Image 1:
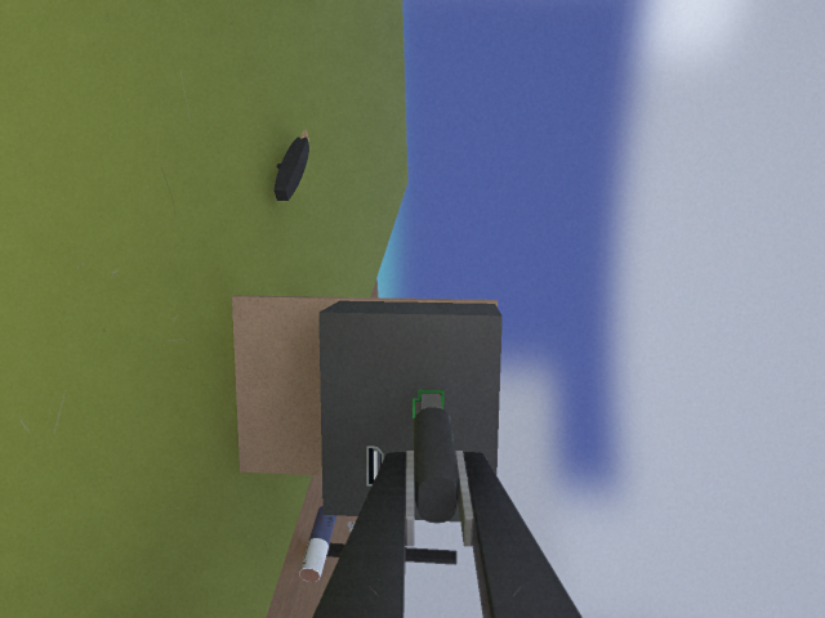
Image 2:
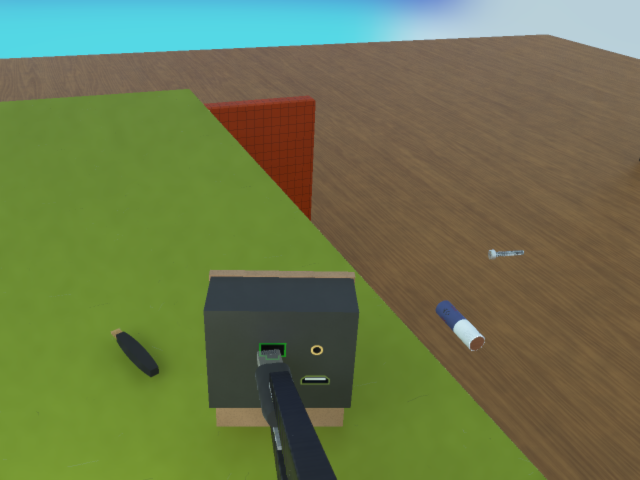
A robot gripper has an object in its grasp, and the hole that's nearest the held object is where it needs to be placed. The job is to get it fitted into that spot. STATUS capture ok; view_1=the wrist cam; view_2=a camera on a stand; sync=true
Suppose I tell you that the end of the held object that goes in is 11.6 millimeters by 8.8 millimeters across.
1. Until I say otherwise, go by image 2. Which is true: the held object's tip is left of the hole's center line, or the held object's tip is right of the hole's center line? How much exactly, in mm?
left, 2 mm

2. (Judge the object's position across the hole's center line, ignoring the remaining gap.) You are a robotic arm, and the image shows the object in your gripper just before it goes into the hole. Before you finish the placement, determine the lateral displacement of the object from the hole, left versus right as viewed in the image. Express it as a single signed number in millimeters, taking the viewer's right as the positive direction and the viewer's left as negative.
-2 mm

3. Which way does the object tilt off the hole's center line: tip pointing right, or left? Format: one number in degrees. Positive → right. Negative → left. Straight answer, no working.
-9

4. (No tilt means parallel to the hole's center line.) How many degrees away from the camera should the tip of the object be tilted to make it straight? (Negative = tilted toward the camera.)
-5°
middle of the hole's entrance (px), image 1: (431, 408)
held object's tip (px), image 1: (430, 407)
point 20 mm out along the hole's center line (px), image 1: (427, 429)
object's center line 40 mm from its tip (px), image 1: (435, 478)
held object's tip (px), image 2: (268, 355)
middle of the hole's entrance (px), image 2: (272, 349)
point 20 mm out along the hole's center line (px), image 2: (271, 375)
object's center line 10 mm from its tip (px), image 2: (270, 366)
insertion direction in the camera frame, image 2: [-0.04, -0.48, 0.87]
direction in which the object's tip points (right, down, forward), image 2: [-0.21, -0.40, 0.89]
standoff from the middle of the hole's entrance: 5 mm
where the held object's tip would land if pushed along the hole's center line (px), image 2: (268, 349)
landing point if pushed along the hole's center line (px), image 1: (431, 403)

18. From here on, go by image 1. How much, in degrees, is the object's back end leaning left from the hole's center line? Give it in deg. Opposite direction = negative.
-6

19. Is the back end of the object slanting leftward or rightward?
It slants rightward.
